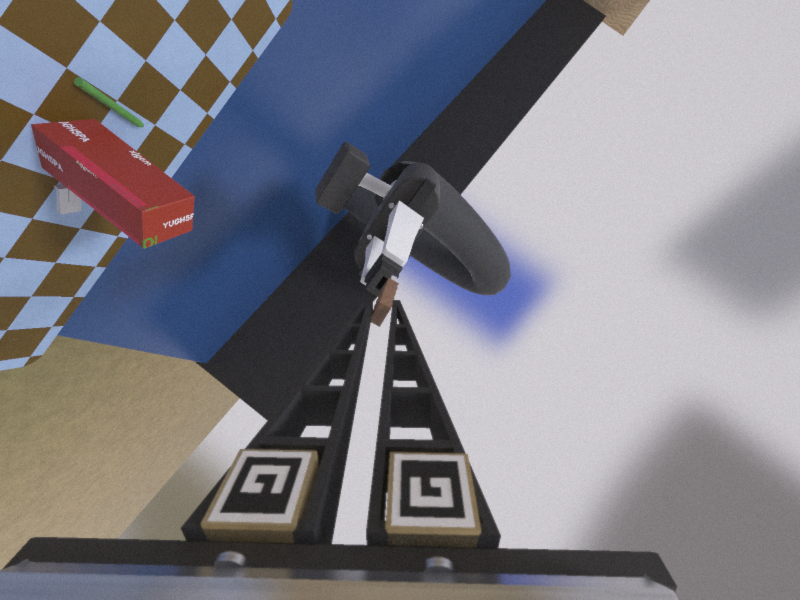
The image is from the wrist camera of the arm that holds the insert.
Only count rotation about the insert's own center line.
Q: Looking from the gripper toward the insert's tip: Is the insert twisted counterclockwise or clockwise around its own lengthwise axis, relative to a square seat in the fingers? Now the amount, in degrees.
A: 29° clockwise
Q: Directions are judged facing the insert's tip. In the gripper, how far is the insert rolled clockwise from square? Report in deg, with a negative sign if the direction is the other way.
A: -29
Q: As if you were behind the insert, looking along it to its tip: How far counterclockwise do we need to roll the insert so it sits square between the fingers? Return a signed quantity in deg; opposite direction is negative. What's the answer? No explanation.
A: +29
